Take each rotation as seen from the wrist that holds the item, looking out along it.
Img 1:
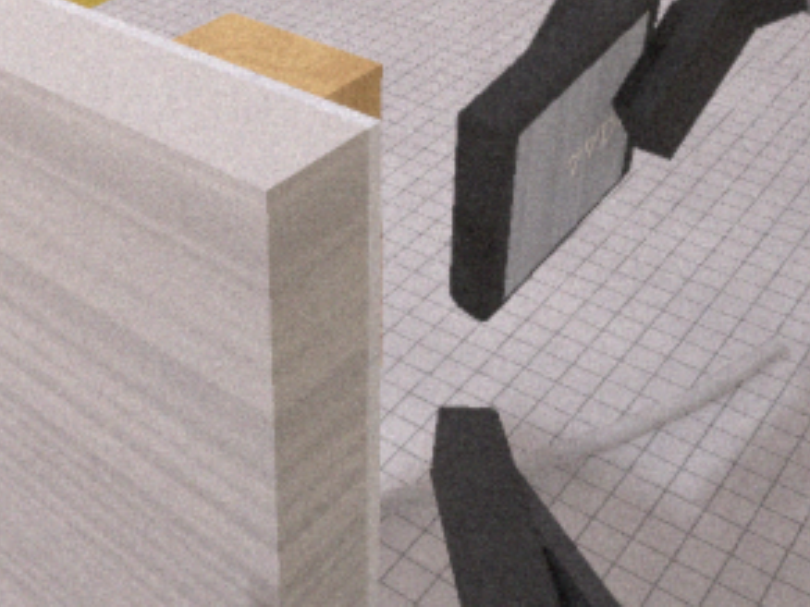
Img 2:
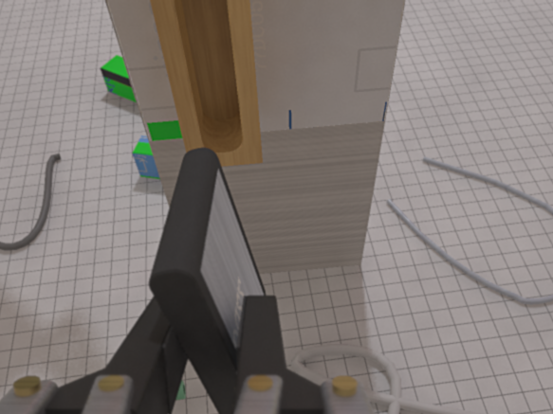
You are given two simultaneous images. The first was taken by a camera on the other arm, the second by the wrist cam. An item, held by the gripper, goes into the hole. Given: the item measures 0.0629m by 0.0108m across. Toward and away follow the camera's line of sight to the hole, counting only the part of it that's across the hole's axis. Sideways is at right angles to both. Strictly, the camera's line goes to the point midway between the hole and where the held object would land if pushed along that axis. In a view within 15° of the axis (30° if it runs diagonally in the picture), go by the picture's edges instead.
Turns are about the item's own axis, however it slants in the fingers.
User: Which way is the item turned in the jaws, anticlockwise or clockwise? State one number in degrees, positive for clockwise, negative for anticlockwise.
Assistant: -14.0
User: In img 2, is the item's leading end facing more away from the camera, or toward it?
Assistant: away
